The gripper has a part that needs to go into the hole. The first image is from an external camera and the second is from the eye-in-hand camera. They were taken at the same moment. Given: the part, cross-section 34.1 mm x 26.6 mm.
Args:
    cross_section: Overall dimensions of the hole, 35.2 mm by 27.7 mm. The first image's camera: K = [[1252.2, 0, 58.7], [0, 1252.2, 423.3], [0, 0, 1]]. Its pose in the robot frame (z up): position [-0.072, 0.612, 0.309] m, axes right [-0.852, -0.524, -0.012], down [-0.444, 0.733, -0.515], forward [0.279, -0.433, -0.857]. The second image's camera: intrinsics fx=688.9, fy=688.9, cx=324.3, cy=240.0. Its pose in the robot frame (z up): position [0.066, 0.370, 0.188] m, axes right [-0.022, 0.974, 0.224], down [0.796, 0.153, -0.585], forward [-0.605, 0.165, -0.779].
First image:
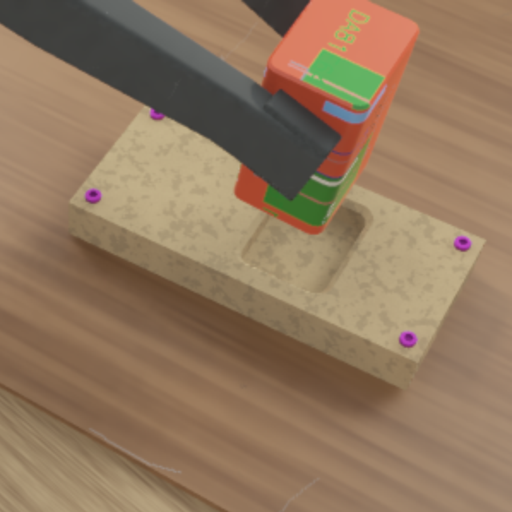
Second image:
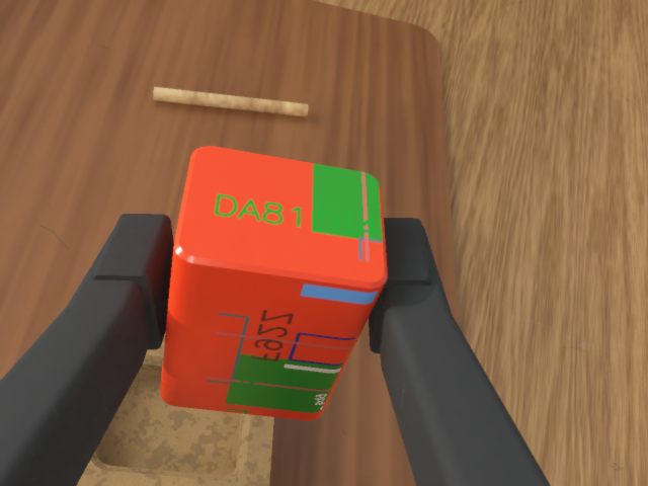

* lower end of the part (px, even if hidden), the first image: (300,176)
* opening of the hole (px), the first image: (304,234)
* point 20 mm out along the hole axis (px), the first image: (315,189)
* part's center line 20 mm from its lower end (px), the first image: (317,125)
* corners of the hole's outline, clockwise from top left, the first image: (289,178), (371,213), (321,293), (236,255)
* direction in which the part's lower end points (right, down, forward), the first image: [-0.05, 0.48, 0.87]
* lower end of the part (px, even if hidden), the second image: (246,358)
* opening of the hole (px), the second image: (174,414)
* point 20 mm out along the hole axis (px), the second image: (179,381)
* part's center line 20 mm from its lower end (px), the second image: (261,306)
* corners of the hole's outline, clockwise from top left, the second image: (115,357), (247,373), (237,474), (92,461)
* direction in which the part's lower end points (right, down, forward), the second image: [-0.22, 0.64, 0.73]
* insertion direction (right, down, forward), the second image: [-0.22, 0.59, 0.78]
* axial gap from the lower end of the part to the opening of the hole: 37.6 mm
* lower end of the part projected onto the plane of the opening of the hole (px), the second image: (227,424)
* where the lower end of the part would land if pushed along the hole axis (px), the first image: (281,263)

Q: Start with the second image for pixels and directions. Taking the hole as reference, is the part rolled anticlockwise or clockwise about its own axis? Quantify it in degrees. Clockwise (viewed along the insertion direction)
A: 0°

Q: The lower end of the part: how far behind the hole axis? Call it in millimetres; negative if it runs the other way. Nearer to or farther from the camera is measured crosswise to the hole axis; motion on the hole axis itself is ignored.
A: 0.0

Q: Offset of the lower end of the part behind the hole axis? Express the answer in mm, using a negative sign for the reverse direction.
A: 0.0

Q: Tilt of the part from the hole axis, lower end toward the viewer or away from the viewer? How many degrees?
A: 4° toward

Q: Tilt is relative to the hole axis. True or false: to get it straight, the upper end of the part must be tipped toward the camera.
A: True

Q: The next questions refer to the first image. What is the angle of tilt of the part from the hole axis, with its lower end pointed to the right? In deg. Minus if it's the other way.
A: -4
